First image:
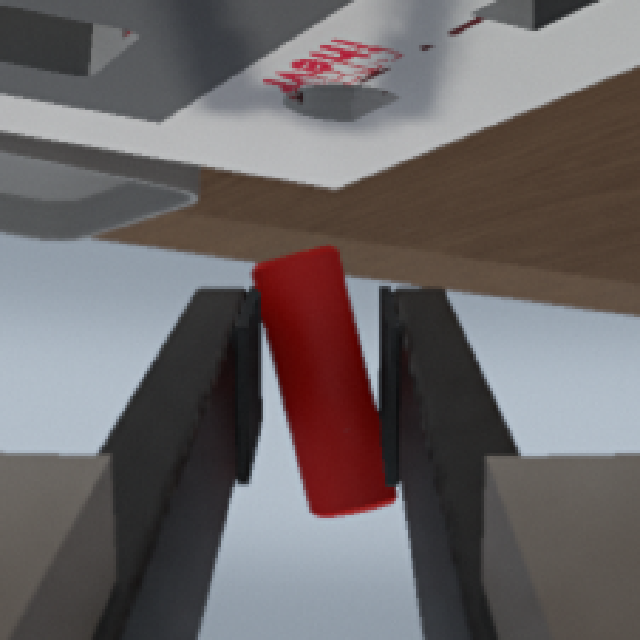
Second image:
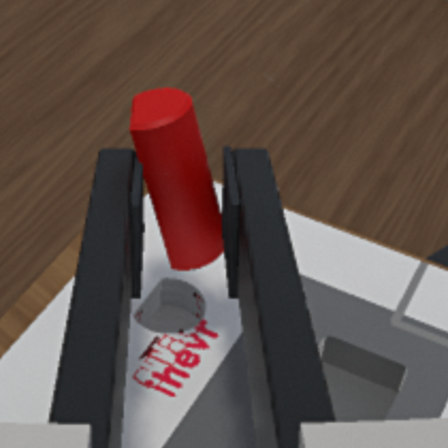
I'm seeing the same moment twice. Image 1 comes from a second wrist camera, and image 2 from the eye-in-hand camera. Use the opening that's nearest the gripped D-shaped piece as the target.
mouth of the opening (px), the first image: (343, 103)
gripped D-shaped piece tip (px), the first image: (304, 253)
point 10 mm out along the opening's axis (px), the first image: (340, 193)
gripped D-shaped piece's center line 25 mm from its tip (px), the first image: (362, 489)
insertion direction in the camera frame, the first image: [0.04, -0.97, 0.23]
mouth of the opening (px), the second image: (167, 305)
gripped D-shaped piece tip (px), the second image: (193, 250)
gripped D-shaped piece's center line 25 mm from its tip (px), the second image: (154, 114)
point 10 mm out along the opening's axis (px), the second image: (170, 264)
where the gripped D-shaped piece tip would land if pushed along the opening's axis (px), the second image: (188, 322)
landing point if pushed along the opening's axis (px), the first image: (311, 91)

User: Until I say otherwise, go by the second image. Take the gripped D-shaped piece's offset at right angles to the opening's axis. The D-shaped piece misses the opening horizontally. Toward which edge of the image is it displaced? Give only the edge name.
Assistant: right

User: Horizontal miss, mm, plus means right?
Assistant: 3.6 mm

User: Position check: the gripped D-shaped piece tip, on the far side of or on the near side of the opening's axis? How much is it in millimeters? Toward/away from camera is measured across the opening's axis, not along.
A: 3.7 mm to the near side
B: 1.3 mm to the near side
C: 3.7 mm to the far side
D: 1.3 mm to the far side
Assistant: A

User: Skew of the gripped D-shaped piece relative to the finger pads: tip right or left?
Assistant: right

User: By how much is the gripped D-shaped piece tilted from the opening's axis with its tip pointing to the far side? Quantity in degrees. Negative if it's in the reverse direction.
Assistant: -9

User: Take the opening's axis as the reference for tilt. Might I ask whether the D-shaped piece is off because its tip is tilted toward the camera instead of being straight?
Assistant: Yes

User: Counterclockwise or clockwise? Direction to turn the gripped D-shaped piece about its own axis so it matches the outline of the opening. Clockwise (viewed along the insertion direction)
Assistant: clockwise

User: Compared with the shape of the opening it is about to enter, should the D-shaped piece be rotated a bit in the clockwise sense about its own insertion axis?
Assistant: Yes

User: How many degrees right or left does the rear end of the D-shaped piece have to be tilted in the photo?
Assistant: 16° right.

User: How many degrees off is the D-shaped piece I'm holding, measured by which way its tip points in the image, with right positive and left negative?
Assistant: 16°
